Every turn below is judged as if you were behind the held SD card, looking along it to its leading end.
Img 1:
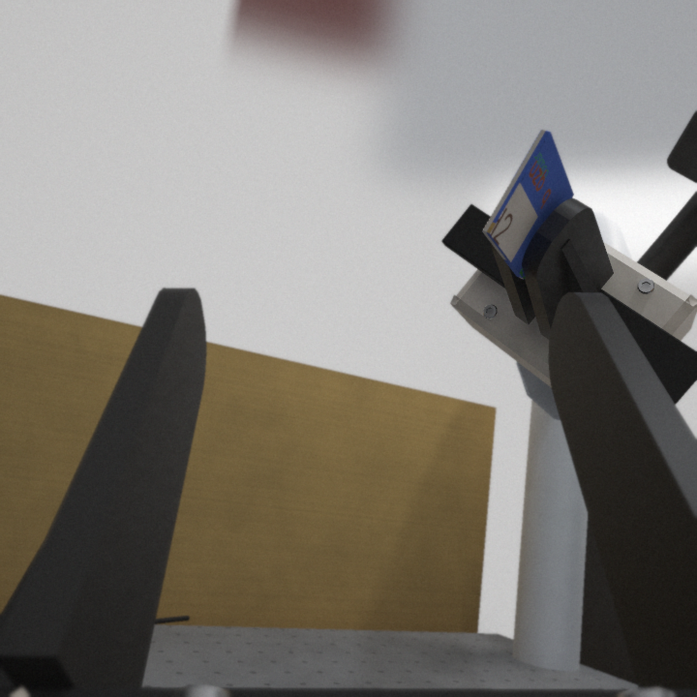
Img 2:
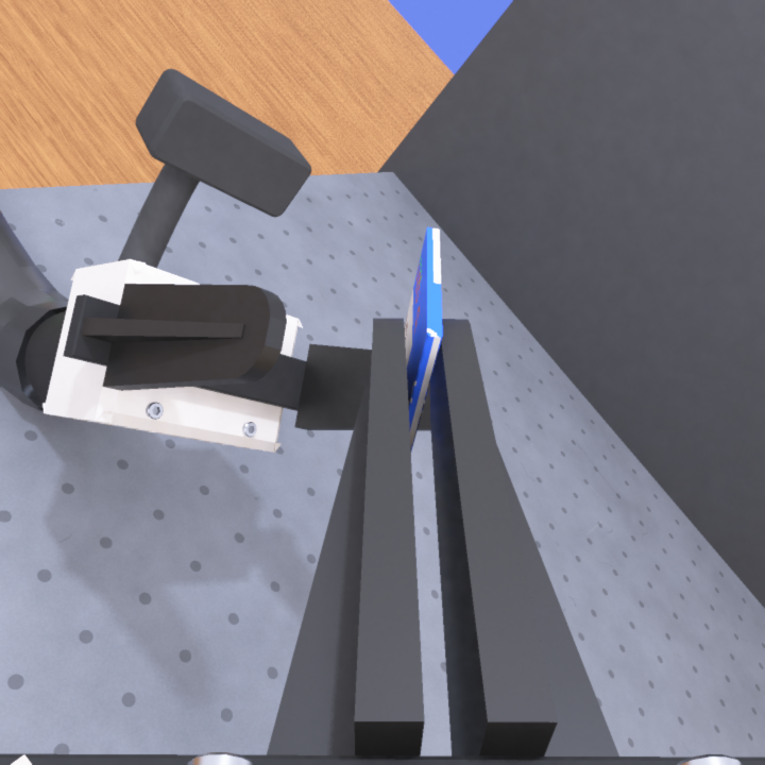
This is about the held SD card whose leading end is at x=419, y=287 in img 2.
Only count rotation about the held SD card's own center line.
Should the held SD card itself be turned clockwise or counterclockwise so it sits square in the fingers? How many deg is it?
Counterclockwise, 9 degrees
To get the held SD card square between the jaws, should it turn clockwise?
No
